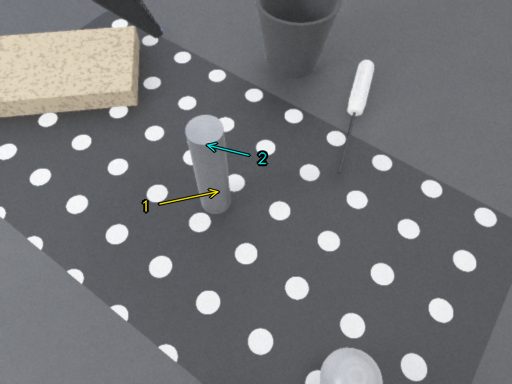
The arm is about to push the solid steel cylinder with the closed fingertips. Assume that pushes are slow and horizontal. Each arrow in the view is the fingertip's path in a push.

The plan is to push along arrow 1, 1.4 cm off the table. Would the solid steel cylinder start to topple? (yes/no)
no

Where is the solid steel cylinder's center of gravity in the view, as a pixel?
(211, 169)
